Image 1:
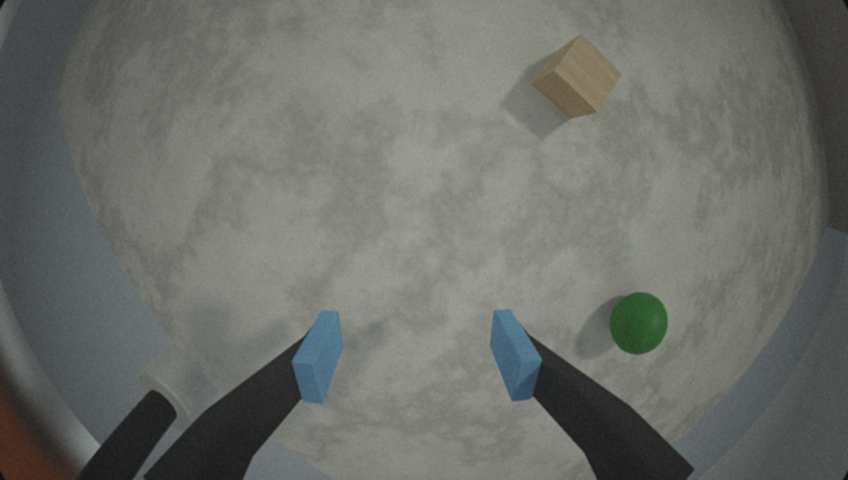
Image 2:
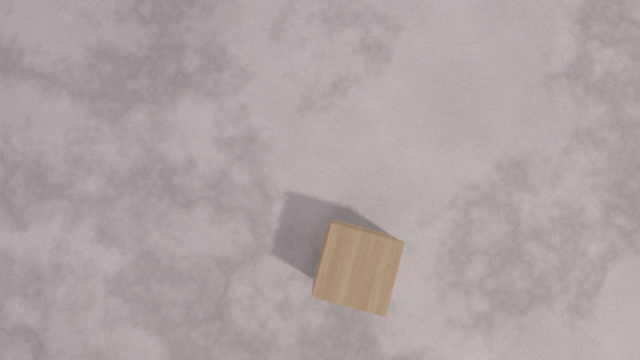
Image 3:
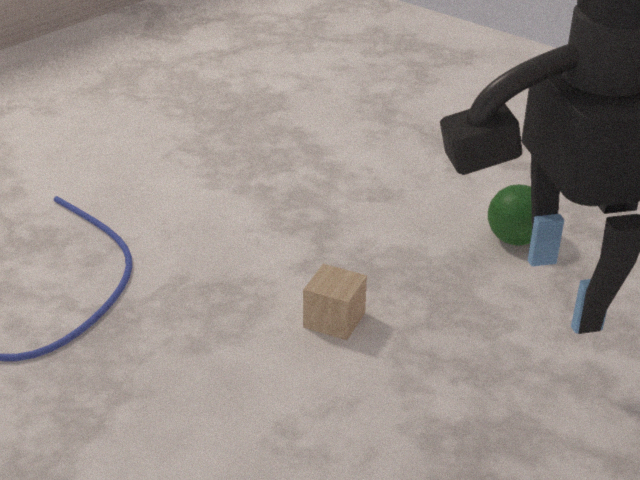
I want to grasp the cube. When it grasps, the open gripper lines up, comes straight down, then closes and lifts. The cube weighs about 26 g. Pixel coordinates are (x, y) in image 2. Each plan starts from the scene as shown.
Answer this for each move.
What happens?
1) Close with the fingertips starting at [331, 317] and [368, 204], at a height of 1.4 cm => It's held firmly, and lifts cleanly.
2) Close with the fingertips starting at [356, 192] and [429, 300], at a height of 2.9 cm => It slips out as the fingers close.
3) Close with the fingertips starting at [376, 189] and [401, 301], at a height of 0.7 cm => It slips out as the fingers close.
